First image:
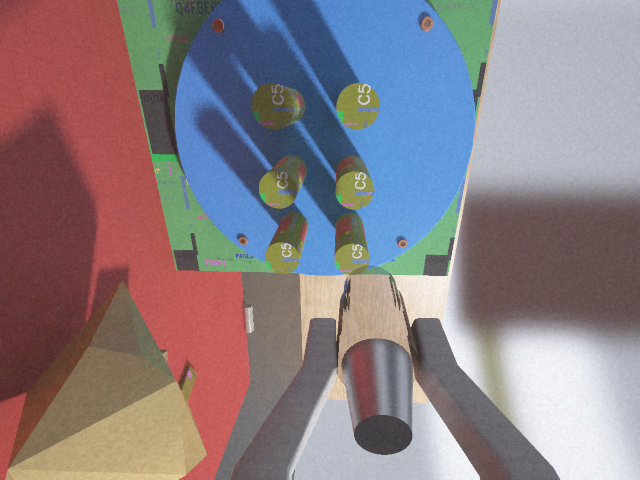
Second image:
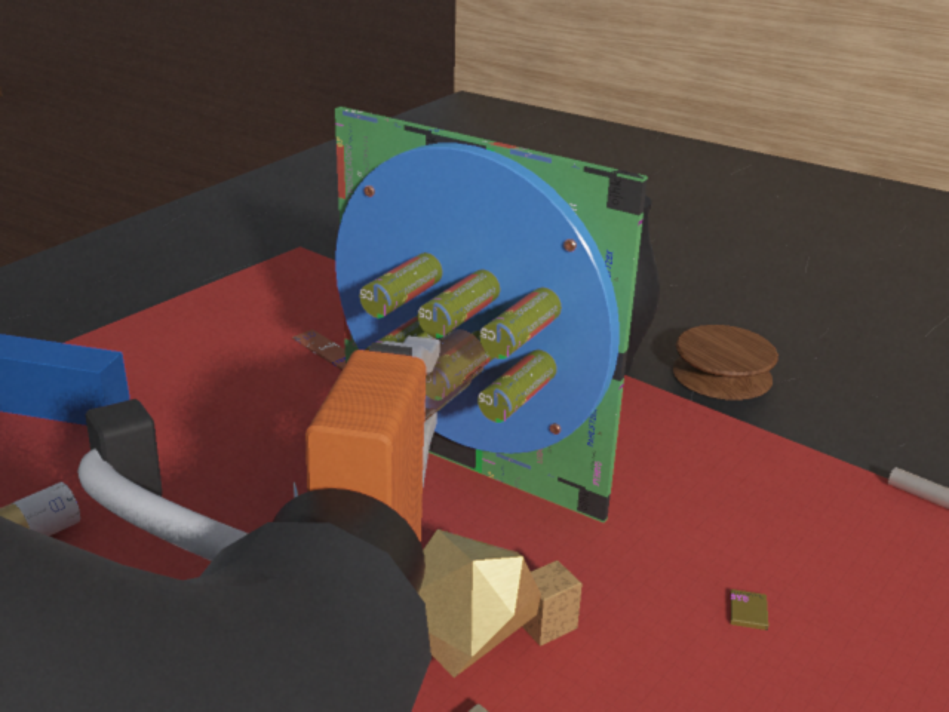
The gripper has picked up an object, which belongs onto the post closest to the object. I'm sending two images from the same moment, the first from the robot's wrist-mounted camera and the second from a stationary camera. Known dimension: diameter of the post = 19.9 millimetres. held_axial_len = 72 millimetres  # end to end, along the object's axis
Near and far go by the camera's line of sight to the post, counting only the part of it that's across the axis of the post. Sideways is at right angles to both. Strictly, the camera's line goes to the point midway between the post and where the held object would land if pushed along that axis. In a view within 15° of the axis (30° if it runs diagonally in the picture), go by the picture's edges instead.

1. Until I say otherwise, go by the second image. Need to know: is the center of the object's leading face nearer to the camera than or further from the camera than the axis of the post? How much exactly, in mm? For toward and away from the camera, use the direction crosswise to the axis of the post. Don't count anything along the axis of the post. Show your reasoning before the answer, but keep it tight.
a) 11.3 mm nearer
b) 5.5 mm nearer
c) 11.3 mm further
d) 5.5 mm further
The second image: leading end at [465, 352], post at [496, 341]
The first image: leading end at [369, 288], post at [352, 259]
Let g be the gap along the axis, d the offset away from the second image's camera, and s the offset downward in the second image
s ≈ -5.1 mm
In the second image it looks 15.0 mm out along the axis: 0.66 g + 0.76 d + 0.01 s = 15.0
In the first image it looks 14.1 mm out along the axis: 0.46 g - 0.67 d + 0.59 s = 14.1
Solving: g = 29.2 mm, d = -5.5 mm
=> b
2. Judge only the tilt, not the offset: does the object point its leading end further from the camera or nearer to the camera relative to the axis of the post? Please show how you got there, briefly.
Leading end at [465, 352]
30 mm back along its center line: [429, 379]
If it were straight, that would be at [430, 377]
The difference has a component of 2.1 px further from the camera
At about 1.51 px/mm, that's 2.1 / 1.51 = 1.4 mm
Its rear end leans asin(1.4 / 30) = 3° that way, so its leading end points nearer to the camera
=> nearer
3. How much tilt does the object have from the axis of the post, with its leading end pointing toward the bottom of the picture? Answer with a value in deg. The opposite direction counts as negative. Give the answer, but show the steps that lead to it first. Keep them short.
Leading end at [465, 352]
30 mm back along its center line: [429, 379]
If it were straight, that would be at [430, 377]
The difference has a component of 0.8 px toward the bottom of the picture
At about 2.13 px/mm, that's 0.8 / 2.13 = 0.4 mm
Its rear end leans asin(0.4 / 30) = 1° that way, so its leading end points toward the top of the picture
=> -1
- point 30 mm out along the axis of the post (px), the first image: [354, 289]
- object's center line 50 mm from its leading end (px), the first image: [377, 369]
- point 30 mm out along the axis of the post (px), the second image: [464, 365]
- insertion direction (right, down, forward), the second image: [0.53, -0.41, 0.74]
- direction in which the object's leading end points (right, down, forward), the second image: [0.55, -0.44, 0.71]
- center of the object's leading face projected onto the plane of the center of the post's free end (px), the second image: [496, 328]
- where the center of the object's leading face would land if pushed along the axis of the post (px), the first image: [365, 259]
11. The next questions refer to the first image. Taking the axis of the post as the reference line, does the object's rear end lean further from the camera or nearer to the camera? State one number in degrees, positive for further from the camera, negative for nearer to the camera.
-2
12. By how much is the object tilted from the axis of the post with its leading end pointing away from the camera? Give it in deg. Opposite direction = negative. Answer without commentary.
2
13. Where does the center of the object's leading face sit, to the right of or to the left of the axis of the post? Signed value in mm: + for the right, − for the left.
7.3
